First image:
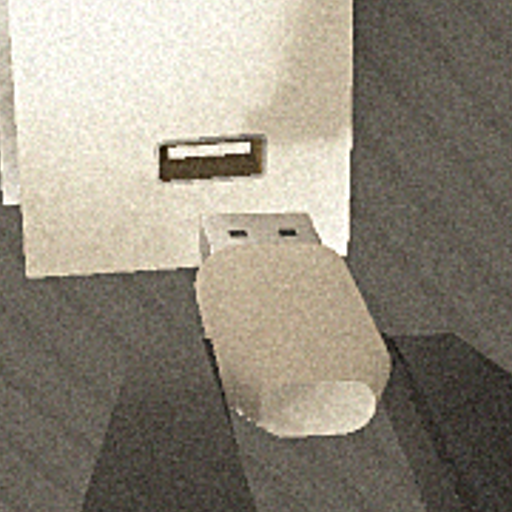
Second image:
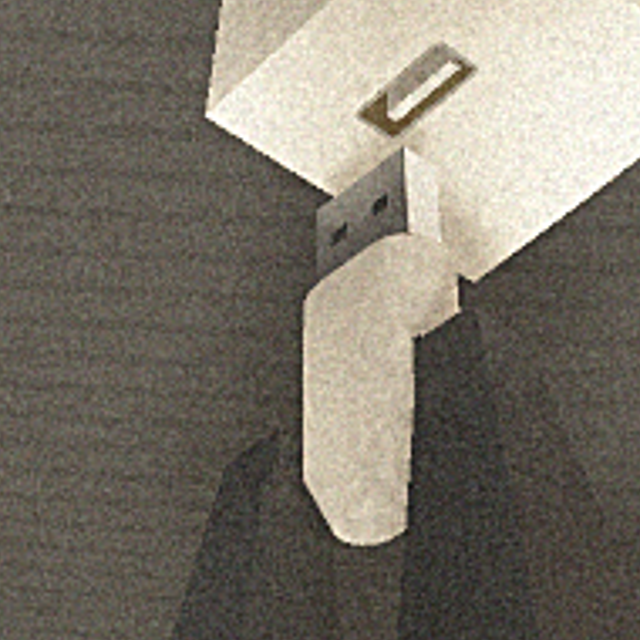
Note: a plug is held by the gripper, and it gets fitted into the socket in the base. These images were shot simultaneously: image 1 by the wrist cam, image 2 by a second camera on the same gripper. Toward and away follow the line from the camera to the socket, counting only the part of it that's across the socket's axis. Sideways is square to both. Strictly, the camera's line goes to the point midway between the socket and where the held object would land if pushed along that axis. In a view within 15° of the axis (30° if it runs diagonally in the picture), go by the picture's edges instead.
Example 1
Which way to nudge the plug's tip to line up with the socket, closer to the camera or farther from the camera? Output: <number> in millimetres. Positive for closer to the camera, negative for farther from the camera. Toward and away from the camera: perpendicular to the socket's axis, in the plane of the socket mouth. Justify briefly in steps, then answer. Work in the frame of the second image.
The second image: leading end at (375, 189), socket at (416, 92)
The first image: leading end at (253, 231), socket at (211, 159)
Let g be the gap along the axis, d the offset away from the second image's camera, and s the offset to the right in the second image
s ≈ -4.0 mm
In the second image it looks 9.2 mm out along the axis: 0.65 g + 0.76 d + 0.01 s = 9.2
In the first image it looks 1.8 mm across the axis (right is positive): 0.91 d - 0.41 s = 1.8
Solving: g = 14.0 mm, d = 0.2 mm
So: 0.2
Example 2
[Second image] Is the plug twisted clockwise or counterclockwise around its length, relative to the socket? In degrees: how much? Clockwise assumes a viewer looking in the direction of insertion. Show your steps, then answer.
Across its leading end, its midline runs from (332, 221) to (420, 155)
Matched to the socket, that would run from (335, 222) to (417, 153)
So it's rolled about 3° clockwise
So: clockwise, 3°
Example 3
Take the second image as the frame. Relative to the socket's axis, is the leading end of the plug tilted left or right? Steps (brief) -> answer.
Leading end at (375, 189)
30 mm back along its center line: (384, 442)
If it were straight, that would be at (371, 440)
The difference has a component of 13.0 px right
At about 12.23 px/mm, that's 13.0 / 12.23 = 1.1 mm
Its rear end leans asin(1.1 / 30) = 2° that way, so its leading end points left
So: left
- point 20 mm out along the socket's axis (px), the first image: (237, 234)
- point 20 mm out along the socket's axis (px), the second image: (417, 232)
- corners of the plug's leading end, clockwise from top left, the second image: (315, 210), (403, 143), (437, 167), (349, 231)
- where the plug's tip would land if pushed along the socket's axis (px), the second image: (377, 93)
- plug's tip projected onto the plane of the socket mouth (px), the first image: (234, 179)
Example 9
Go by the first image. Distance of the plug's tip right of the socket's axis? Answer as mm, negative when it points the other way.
1.8
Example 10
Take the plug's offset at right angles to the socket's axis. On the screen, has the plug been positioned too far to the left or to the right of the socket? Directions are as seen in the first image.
It has been positioned too far to the right.
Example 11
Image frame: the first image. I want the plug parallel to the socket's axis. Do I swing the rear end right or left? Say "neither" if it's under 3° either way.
neither
